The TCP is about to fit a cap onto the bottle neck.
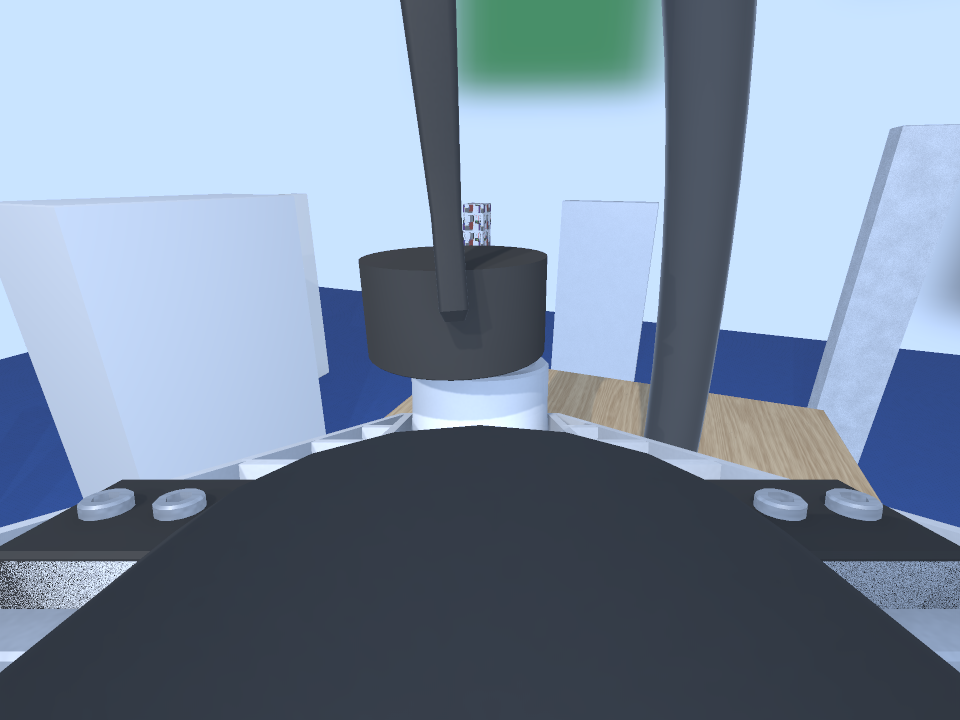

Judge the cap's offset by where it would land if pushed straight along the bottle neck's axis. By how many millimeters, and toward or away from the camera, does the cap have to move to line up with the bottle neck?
12.8 mm away from the camera.
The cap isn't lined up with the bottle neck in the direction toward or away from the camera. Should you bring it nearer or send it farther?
Farther
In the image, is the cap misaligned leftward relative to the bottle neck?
Yes
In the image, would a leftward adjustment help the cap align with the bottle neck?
No
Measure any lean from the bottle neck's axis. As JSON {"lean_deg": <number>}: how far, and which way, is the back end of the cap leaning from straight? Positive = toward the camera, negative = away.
{"lean_deg": 7}
